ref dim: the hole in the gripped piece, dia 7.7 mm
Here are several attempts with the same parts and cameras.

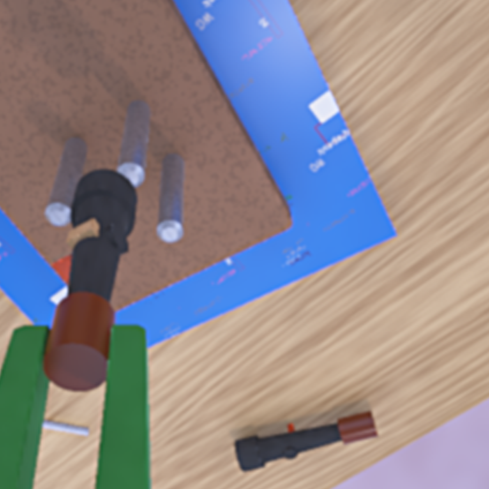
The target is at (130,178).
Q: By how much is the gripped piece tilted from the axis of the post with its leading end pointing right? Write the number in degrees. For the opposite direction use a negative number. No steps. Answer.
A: 0.0

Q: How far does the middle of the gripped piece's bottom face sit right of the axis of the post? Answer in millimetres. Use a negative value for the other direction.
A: -5.2

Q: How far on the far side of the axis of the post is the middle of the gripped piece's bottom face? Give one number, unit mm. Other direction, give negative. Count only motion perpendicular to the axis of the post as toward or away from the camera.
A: -0.5

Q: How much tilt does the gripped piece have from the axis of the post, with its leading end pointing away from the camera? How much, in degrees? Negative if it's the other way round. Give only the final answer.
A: 0.0
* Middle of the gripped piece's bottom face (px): (106,196)
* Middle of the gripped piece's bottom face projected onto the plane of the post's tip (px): (110,172)
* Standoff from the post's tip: 12.4 mm

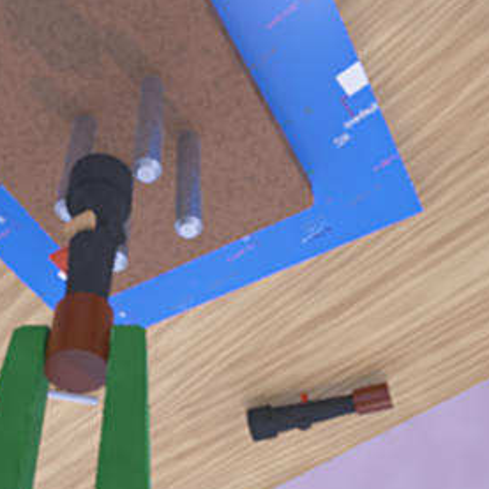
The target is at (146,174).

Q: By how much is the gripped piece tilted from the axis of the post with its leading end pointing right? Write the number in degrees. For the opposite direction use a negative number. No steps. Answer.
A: -0.5

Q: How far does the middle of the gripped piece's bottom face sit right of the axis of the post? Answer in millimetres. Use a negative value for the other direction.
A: -10.7

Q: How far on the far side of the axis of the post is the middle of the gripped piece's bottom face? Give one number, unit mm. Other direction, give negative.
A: +3.3

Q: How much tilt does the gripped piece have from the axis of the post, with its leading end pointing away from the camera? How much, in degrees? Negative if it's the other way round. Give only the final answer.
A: +1.6
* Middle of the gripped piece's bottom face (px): (101,180)
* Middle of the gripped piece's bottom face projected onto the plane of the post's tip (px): (101,179)
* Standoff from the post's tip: 0.4 mm

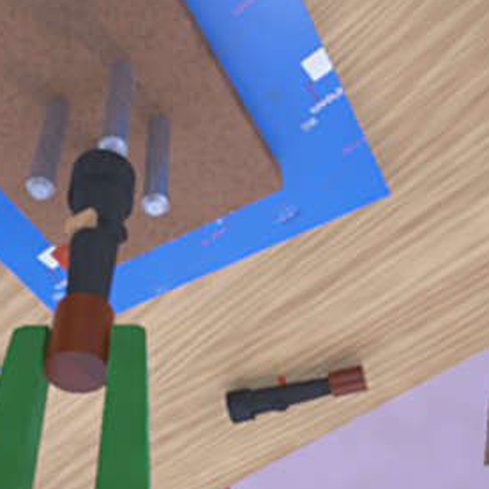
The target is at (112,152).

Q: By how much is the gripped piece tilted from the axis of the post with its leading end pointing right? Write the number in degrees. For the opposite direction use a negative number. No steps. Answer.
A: 0.0

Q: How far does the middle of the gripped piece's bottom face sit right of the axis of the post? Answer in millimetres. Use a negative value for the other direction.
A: -1.3

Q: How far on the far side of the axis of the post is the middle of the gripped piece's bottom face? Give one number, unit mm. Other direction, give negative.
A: -0.6

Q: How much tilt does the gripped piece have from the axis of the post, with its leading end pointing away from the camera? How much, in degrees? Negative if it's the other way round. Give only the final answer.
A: 0.0
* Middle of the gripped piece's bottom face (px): (103,175)
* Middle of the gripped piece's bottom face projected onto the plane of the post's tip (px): (107,149)
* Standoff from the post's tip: 11.4 mm

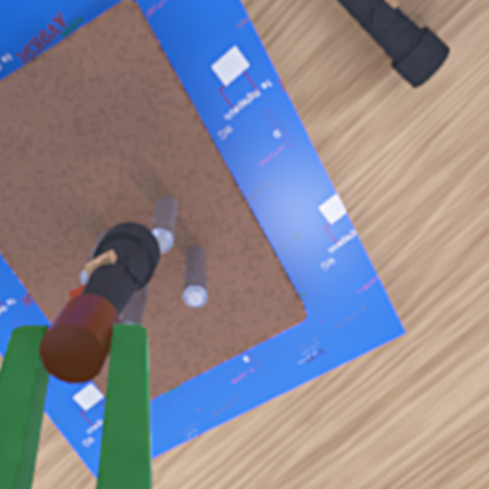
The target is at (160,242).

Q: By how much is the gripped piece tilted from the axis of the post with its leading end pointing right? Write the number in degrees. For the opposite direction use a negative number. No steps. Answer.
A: +4.8

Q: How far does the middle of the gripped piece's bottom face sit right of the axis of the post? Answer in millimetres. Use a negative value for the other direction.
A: -7.2

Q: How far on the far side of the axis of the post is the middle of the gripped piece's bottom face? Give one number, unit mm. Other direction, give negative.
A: -2.3
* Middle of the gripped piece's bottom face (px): (131,250)
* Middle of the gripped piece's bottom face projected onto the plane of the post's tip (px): (137,228)
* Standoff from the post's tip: 20.8 mm

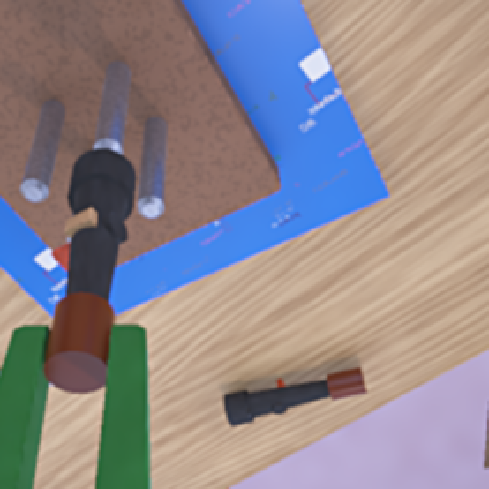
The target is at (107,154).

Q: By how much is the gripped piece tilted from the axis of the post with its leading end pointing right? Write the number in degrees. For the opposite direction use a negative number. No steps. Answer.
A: +0.1

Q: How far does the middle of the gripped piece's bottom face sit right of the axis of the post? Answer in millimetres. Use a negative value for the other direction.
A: 0.0

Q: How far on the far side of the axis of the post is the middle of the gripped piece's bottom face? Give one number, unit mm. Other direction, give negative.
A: 0.0

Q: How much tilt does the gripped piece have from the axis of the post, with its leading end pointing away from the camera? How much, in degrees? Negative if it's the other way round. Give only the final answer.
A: 0.0
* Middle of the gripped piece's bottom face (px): (104,175)
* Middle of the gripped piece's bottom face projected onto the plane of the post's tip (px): (107,154)
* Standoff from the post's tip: 9.0 mm

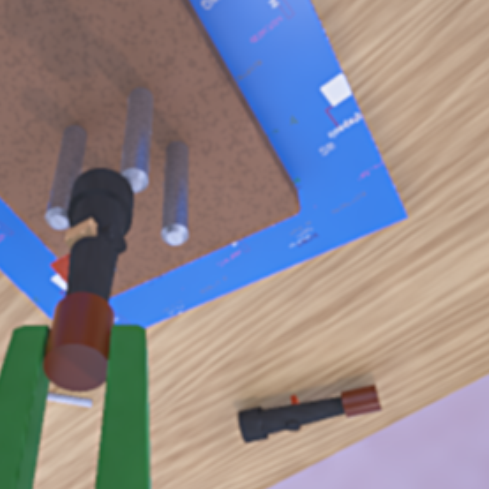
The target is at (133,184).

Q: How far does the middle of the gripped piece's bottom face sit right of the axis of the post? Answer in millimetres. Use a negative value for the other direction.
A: -7.1

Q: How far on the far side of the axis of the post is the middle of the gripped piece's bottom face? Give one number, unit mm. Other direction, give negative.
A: +2.0

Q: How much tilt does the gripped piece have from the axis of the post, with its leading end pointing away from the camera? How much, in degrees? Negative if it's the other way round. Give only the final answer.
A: +6.0
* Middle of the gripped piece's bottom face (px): (103,195)
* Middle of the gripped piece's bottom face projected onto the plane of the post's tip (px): (104,186)
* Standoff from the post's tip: 3.7 mm

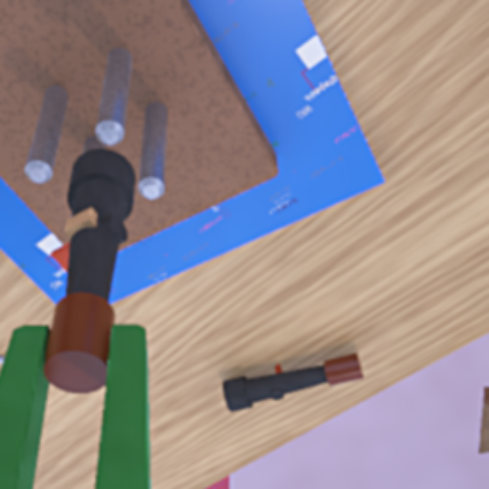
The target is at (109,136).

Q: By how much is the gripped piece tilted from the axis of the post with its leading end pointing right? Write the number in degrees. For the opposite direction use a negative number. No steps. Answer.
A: 0.0

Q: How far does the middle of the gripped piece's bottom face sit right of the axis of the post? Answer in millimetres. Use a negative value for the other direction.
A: 0.0

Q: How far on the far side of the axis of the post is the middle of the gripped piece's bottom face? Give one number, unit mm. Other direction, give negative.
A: 0.0

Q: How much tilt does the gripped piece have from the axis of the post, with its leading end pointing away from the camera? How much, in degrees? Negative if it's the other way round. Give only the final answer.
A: 0.0
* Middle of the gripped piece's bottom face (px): (103,175)
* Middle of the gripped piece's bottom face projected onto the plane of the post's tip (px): (109,136)
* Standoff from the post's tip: 17.7 mm

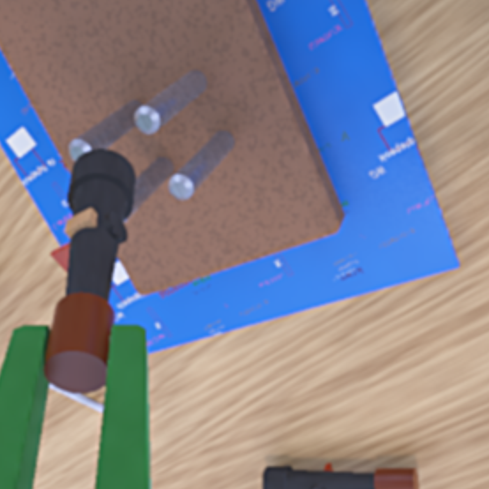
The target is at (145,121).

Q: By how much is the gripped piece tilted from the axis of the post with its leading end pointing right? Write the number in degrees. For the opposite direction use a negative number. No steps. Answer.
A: -18.5

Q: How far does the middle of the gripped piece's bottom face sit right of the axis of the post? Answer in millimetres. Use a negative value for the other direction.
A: -0.5

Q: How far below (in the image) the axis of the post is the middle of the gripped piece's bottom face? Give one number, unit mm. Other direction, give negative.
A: +5.5

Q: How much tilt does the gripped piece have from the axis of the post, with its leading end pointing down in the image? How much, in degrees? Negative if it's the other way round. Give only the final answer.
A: -13.2
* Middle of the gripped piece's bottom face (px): (103,175)
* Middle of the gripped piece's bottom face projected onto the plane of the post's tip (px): (144,142)
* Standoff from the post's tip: 25.9 mm
